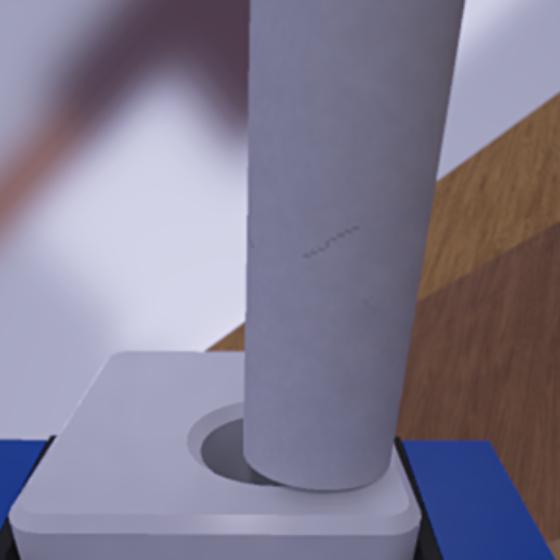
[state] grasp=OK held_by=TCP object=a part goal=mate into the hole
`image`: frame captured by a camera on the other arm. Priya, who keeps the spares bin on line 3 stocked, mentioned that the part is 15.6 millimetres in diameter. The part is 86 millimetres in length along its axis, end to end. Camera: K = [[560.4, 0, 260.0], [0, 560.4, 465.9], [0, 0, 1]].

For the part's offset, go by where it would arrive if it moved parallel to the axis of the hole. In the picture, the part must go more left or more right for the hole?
More left
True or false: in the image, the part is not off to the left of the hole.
True
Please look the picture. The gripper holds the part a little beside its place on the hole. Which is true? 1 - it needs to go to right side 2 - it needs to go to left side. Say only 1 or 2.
2
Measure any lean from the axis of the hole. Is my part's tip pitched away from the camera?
No.
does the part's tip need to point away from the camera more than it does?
yes
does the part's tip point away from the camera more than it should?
no
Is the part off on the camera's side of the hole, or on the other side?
the camera's side
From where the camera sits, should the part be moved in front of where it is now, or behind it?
behind
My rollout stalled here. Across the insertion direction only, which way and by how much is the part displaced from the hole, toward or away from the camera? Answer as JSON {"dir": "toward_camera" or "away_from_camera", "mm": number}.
{"dir": "toward_camera", "mm": 3.8}
